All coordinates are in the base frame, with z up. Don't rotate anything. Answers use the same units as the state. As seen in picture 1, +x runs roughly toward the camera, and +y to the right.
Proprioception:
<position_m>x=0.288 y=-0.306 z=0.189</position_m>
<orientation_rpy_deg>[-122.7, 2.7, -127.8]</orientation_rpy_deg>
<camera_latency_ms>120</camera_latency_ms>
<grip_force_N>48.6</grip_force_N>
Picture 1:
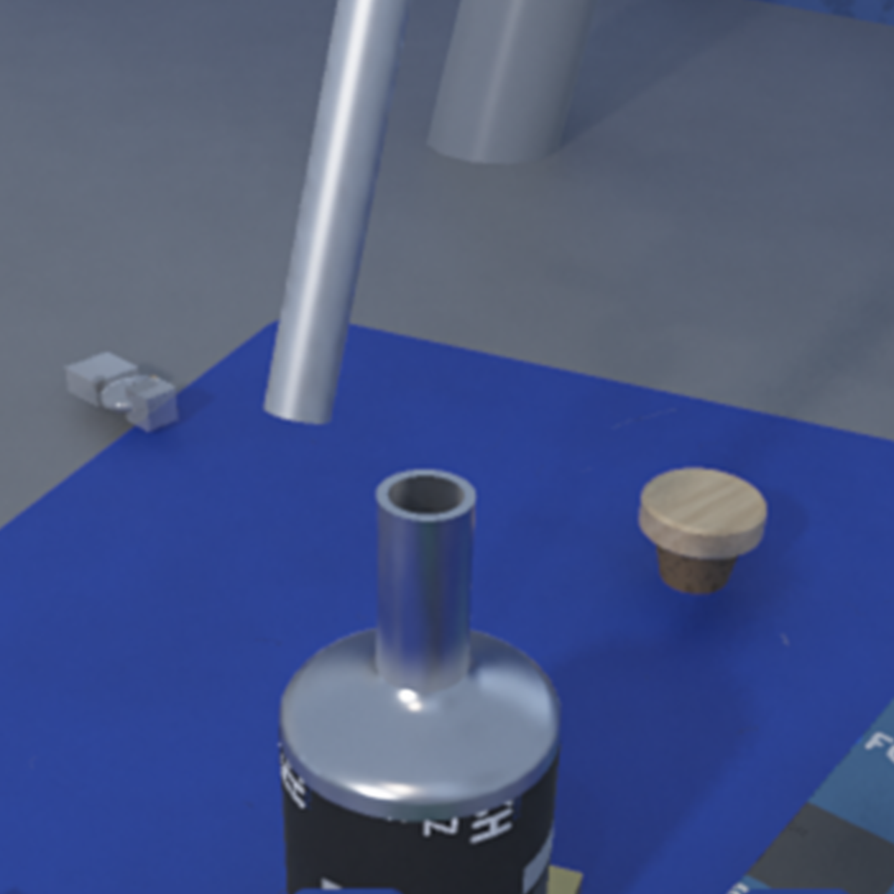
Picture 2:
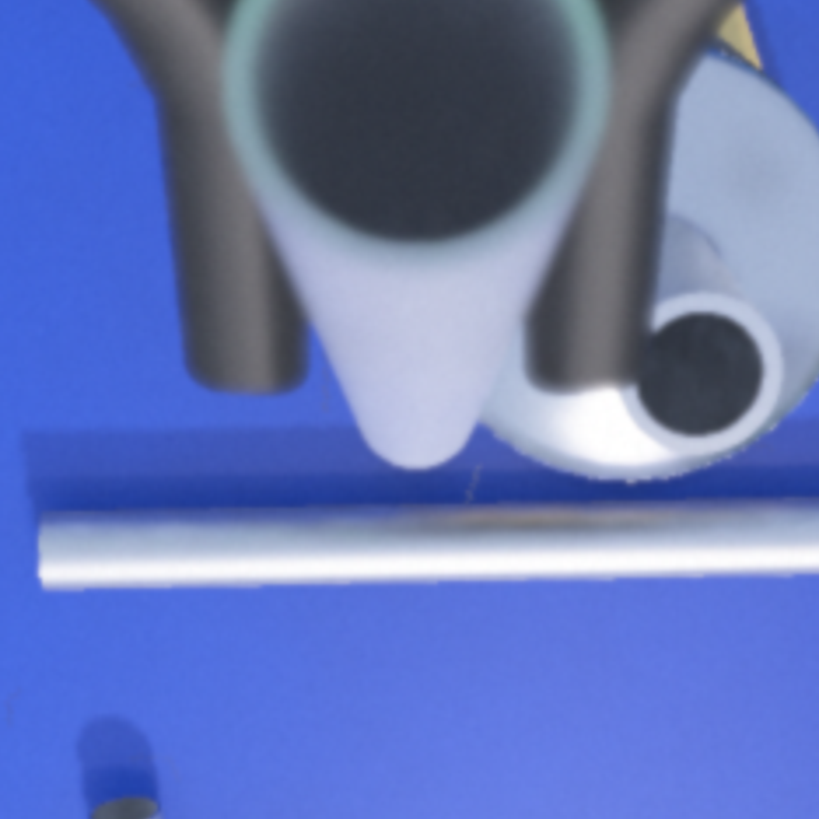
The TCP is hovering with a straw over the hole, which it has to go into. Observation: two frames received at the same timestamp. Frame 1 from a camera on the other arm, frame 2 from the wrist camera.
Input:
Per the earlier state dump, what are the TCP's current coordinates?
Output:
x=0.288 y=-0.306 z=0.189
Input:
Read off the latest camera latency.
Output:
120 ms
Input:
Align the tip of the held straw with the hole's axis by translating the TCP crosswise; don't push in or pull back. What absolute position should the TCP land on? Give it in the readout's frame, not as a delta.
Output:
x=0.302 y=-0.286 z=0.189
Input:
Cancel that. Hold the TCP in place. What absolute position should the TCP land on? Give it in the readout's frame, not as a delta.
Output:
x=0.288 y=-0.306 z=0.189
